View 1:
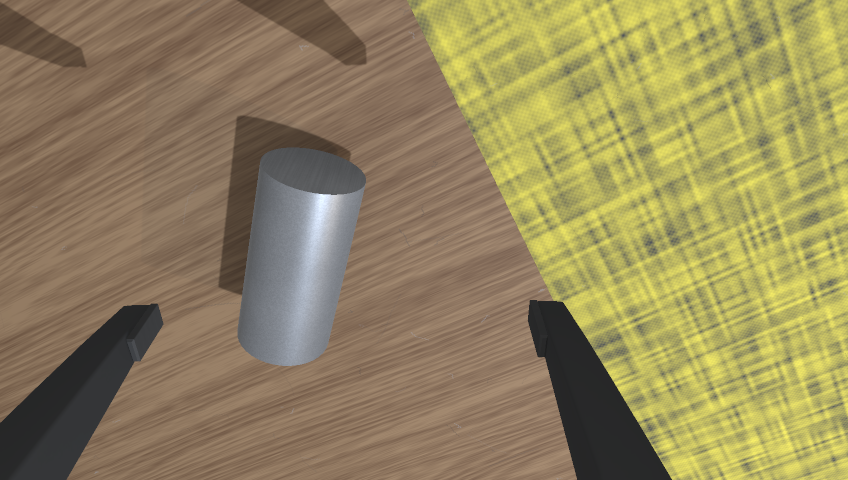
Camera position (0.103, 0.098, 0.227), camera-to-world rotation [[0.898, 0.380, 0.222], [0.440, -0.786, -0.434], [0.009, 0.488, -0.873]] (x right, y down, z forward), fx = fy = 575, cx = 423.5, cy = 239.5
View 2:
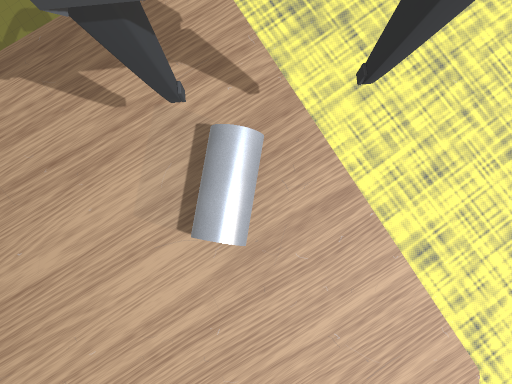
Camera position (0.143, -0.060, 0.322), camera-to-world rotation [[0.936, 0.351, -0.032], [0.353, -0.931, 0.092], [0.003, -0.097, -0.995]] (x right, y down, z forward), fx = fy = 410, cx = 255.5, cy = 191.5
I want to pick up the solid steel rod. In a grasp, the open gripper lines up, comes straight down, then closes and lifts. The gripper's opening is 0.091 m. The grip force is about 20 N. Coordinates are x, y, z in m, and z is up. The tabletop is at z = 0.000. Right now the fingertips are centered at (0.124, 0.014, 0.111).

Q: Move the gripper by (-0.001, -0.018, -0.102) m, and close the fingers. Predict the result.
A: It swings in the fingers, since they grip too far from its center of mass.

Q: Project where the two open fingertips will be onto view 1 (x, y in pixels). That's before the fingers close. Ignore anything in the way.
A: (242, 197) and (461, 196)

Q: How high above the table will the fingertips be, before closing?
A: 0.009 m

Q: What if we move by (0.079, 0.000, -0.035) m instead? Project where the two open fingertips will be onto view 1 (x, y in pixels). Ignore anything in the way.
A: (442, 333) and (715, 331)

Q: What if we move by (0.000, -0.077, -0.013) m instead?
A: (120, 461) and (399, 458)

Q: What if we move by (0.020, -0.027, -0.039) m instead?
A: (248, 323) and (519, 320)

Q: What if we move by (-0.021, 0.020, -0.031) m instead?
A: (146, 163) and (482, 160)

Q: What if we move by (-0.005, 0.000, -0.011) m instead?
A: (159, 283) and (506, 279)

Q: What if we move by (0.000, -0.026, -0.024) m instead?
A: (171, 328) and (471, 325)

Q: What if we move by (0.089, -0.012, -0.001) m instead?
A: (456, 448) and (766, 445)

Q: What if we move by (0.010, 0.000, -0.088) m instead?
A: (275, 185) and (511, 183)
